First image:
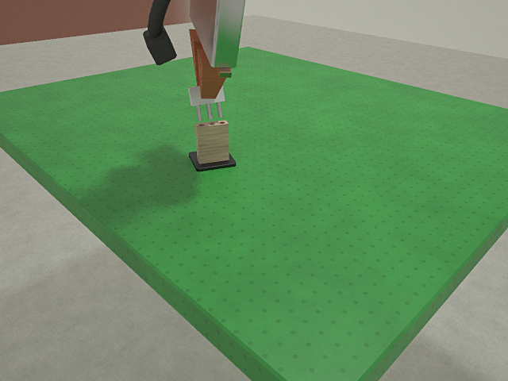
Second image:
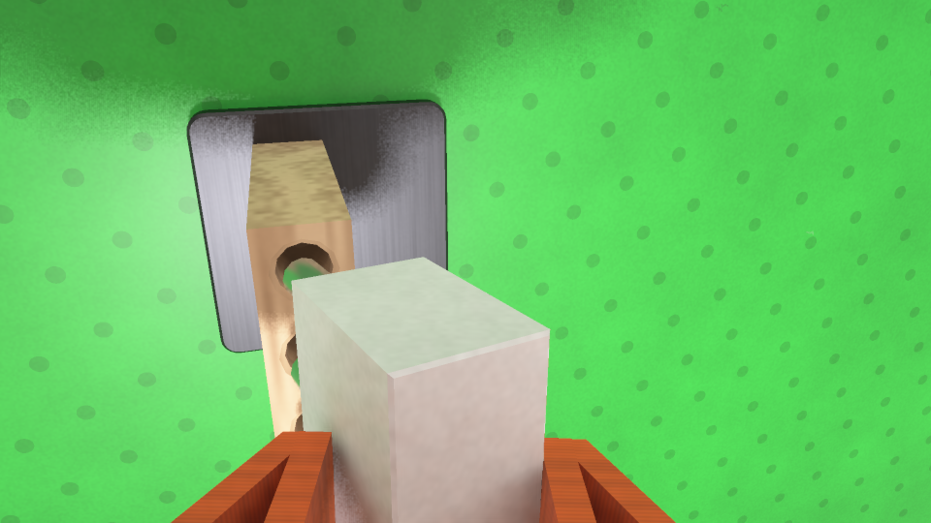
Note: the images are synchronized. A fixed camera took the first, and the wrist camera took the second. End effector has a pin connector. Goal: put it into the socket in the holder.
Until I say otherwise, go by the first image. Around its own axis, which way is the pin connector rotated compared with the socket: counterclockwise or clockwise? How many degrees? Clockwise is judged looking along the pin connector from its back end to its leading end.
2 degrees clockwise

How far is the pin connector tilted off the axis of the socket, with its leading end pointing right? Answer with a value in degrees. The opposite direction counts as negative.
7

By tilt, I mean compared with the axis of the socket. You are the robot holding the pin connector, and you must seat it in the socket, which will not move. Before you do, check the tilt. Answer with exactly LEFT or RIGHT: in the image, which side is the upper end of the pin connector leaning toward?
LEFT

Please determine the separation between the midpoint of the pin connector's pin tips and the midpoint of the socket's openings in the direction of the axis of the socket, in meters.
0.006

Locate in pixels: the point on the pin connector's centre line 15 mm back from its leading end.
[208, 105]

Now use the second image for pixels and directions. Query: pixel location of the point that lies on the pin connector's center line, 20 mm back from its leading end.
[377, 452]

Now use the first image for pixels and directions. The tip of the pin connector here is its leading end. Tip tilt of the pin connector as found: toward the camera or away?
As found, the tip is tilted 15° toward the camera.

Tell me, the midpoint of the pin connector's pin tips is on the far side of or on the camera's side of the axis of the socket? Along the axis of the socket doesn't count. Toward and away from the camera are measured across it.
Camera's side

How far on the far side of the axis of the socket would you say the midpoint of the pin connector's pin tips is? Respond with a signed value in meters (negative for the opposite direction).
-0.001

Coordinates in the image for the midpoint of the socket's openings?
[211, 123]

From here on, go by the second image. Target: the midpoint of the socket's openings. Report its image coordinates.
[313, 354]

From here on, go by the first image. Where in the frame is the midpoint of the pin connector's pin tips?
[210, 118]

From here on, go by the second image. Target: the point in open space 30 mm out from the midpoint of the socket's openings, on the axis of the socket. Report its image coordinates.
[335, 520]

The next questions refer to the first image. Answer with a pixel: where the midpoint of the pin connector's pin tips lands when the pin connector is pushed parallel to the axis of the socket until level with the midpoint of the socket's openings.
[210, 123]

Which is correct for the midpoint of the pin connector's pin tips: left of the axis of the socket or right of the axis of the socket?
Left

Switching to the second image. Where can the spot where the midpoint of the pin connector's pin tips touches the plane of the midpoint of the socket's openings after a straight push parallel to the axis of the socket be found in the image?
[307, 345]

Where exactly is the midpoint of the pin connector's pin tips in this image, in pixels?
[309, 369]

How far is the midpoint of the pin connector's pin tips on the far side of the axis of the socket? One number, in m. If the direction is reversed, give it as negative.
-0.002

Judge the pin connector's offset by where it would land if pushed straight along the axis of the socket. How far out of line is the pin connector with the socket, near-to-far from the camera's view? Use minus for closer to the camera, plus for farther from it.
-2 mm
